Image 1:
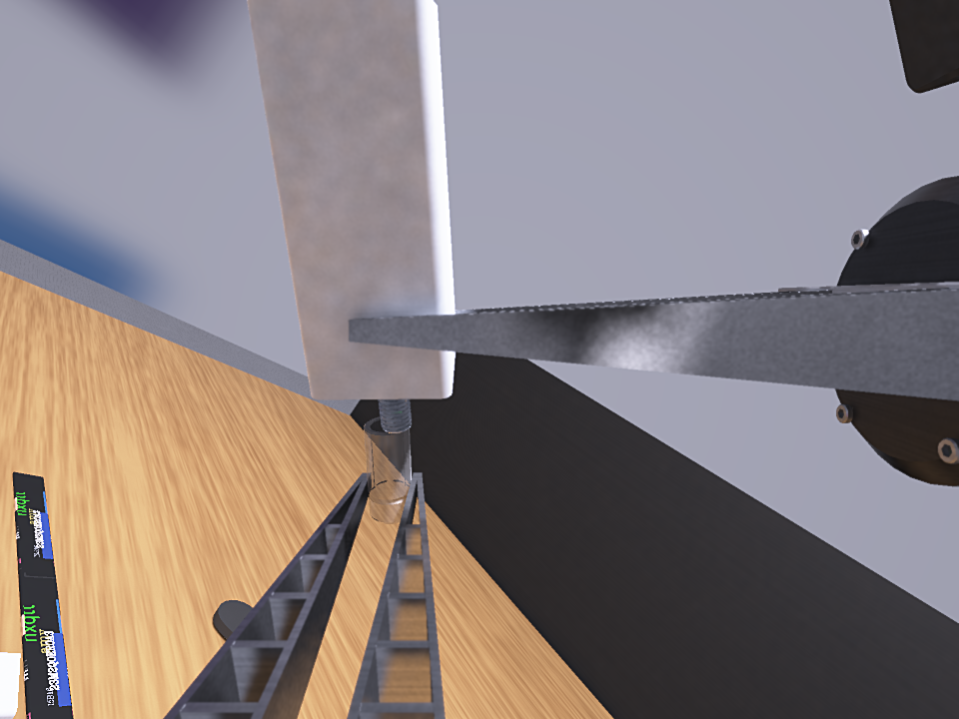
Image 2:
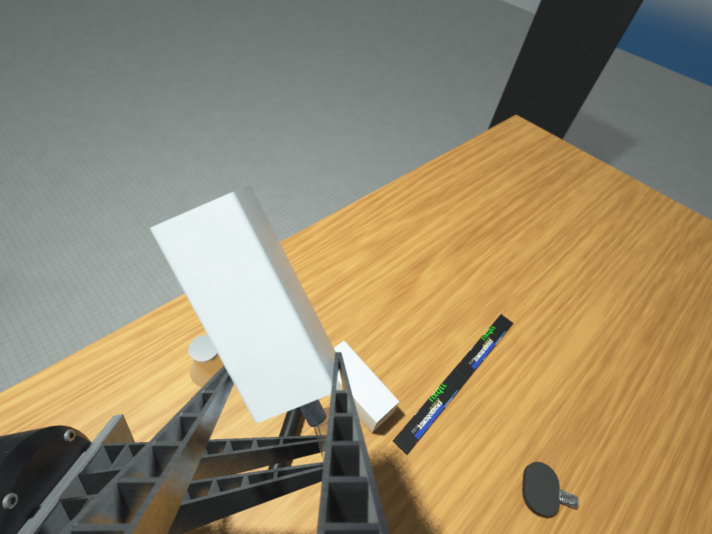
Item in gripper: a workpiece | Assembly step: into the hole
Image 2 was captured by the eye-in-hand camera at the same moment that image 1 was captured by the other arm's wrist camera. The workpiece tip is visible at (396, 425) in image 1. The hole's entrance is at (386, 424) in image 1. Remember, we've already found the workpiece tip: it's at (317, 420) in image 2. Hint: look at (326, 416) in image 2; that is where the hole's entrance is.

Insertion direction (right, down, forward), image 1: [0.00, 0.95, 0.31]
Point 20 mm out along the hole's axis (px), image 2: (315, 373)
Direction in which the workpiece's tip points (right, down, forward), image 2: [0.38, 0.88, 0.28]
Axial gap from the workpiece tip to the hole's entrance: 1 mm
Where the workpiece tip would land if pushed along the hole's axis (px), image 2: (318, 423)
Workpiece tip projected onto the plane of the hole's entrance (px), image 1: (396, 429)
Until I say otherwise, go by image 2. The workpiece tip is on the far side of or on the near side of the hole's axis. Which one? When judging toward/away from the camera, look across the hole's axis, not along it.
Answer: Near side
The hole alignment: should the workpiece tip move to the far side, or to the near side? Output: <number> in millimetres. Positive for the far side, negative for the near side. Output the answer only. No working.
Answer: 3
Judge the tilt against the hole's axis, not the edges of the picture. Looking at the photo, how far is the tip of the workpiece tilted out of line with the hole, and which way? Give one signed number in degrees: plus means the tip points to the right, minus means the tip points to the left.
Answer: 11°
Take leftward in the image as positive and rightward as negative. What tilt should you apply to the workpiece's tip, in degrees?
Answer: 11°
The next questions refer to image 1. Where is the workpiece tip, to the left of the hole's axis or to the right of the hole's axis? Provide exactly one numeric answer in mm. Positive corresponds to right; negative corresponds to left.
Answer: 3
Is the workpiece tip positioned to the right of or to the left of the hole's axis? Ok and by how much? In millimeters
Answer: 3 mm right
